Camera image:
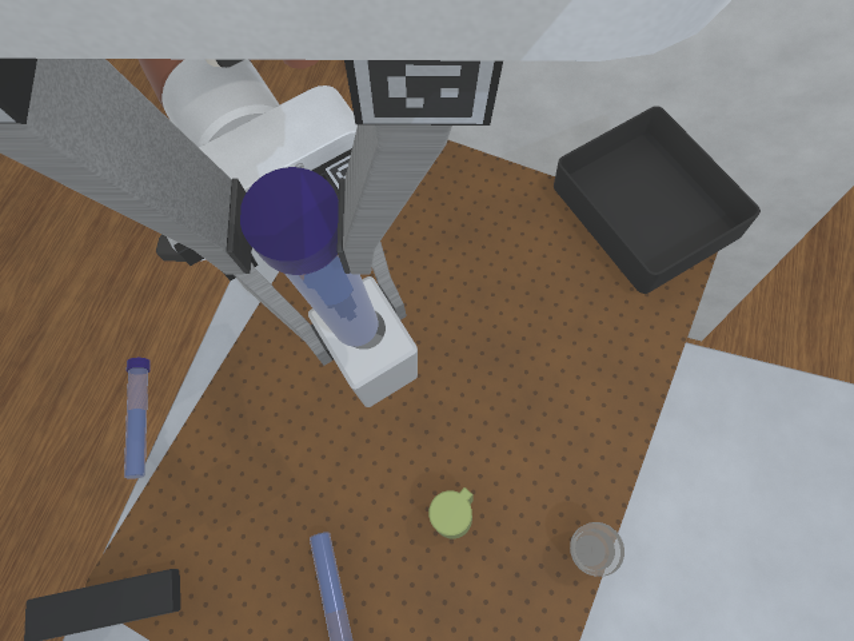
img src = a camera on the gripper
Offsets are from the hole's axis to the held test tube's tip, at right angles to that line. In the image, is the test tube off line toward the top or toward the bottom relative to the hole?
Toward the bottom
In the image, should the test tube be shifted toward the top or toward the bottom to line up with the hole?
Toward the top
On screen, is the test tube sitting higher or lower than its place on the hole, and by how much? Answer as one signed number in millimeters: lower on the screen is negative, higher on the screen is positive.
-5.6 mm
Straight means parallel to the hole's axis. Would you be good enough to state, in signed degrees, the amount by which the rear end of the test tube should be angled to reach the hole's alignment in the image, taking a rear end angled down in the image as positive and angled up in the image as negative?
-1.8°
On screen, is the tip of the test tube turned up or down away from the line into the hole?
up
